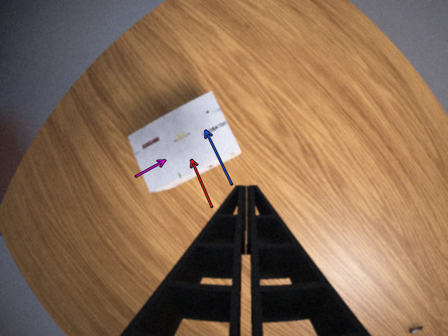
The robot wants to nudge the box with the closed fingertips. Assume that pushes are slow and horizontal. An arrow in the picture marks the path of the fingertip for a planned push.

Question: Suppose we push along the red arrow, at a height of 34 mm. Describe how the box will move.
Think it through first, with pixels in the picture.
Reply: The push goes from [211, 206] to [191, 160].
In the picture, it goes mostly up.
The center of mass is at [187, 145].
The push's line passes through the center of mass.
Pushing up, through the center of mass, slides it with almost no turn.
Answer: It slides along with almost no turn.
